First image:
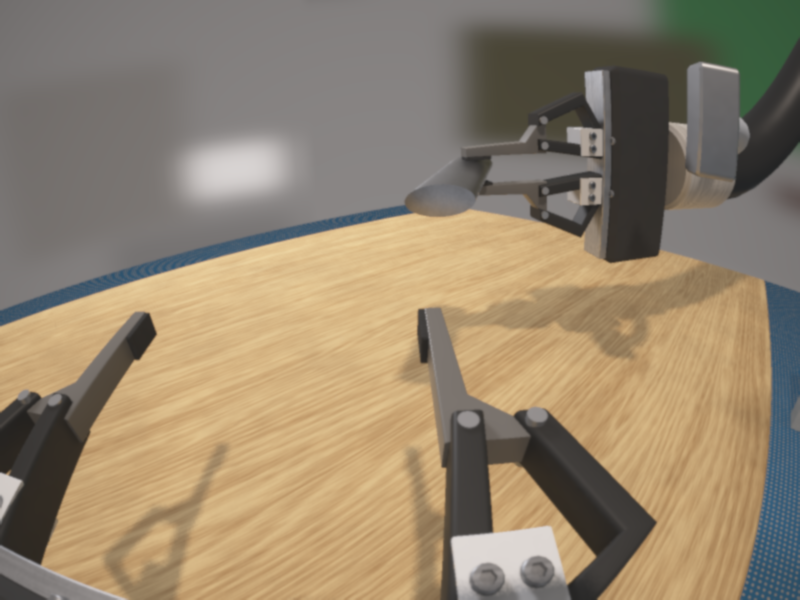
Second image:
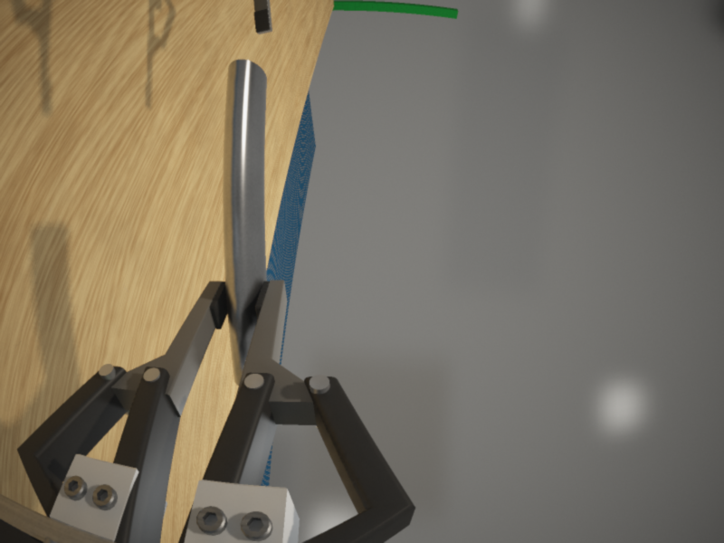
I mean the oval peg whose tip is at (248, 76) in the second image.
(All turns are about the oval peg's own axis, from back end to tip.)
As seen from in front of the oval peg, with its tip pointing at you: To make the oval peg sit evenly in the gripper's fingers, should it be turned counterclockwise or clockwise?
Clockwise
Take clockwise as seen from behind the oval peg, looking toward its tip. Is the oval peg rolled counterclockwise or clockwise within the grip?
Clockwise
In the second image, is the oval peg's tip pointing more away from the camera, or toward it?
Away
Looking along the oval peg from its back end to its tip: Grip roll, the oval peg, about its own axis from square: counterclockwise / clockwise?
Clockwise
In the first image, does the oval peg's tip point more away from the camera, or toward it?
Toward
